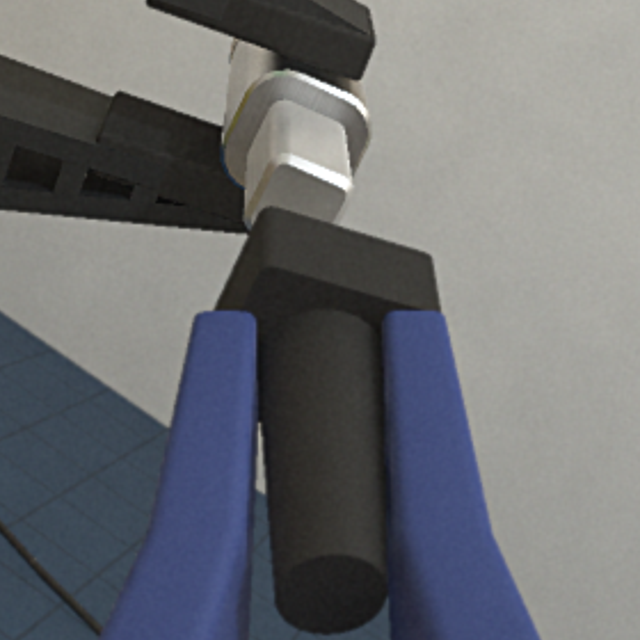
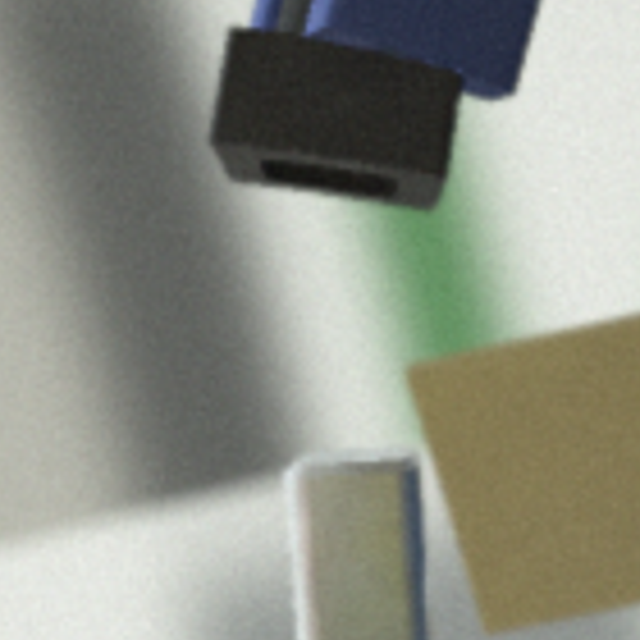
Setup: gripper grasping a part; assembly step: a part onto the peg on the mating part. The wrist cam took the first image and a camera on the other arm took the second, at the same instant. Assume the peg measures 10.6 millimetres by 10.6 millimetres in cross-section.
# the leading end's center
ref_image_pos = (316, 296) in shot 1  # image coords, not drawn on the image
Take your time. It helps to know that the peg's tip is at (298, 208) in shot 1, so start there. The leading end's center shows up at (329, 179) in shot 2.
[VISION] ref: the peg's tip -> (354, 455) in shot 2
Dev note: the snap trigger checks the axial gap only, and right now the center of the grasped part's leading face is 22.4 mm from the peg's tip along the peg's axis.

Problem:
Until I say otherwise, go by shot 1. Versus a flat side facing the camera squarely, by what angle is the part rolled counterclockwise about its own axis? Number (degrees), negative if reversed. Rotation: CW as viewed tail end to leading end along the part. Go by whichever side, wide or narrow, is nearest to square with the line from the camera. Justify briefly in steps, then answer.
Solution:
Across its leading end, its midline runs from (230, 271) to (400, 320)
Square to the camera, that would run from (224, 301) to (407, 291)
So it's rolled about 24° clockwise
=> -24
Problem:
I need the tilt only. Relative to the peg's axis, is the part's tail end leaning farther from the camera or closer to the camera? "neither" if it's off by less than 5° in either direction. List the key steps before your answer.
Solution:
If it were straight, the part would be seen about 26° from end-on
It's seen about 40° from end-on
Its tail end leans 40 - 26 = 14° farther from the camera, so its leading end points closer to the camera
=> farther
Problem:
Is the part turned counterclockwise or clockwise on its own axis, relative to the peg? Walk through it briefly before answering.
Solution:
Across its leading end, its midline runs from (230, 271) to (400, 320)
Matched to the peg, that would run from (232, 267) to (397, 325)
So it's rolled about 4° counterclockwise
=> counterclockwise
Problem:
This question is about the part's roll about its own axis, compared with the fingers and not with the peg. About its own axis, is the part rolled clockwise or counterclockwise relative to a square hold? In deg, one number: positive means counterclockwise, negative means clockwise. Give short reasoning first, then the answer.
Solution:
Across its leading end, its midline runs from (230, 271) to (400, 320)
Square in the fingers, that would run from (224, 298) to (407, 294)
So it's rolled about 22° clockwise
=> -22
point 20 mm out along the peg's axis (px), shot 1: (301, 284)
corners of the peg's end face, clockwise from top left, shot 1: (279, 159), (349, 190), (317, 255), (247, 225)
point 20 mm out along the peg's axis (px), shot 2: (336, 207)
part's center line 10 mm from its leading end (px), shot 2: (348, 61)
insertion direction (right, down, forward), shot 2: [0.07, 0.96, 0.25]
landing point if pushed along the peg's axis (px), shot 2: (349, 453)
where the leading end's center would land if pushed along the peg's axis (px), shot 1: (311, 209)
